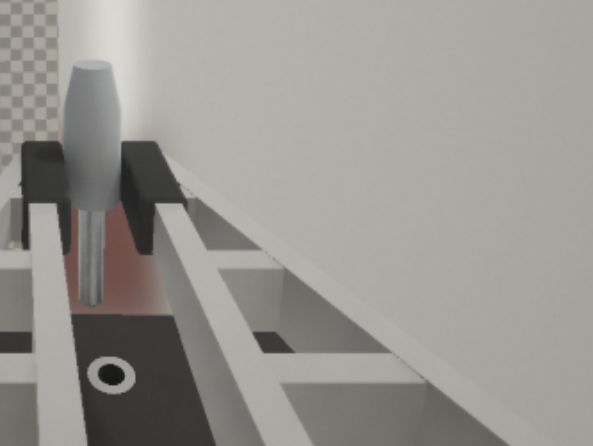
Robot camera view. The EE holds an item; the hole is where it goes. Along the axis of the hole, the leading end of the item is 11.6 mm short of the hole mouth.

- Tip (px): (90, 301)
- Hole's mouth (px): (111, 374)
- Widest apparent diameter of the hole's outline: 28 px
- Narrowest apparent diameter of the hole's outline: 21 px
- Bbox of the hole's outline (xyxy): [97, 364, 125, 385]
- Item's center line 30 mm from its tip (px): (92, 125)
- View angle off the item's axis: 56°
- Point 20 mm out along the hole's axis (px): (113, 269)
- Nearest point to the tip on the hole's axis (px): (112, 315)
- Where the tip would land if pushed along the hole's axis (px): (89, 359)
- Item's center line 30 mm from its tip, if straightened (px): (92, 132)
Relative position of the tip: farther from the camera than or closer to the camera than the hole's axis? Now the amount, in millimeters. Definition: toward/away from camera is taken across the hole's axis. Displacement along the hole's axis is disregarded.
Farther, 3 mm
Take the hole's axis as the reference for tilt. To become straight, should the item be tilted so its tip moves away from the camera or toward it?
It should be tilted so its tip moves away from the camera.
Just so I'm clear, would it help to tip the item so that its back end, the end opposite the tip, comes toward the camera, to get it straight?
Yes
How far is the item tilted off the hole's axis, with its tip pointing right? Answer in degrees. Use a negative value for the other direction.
0
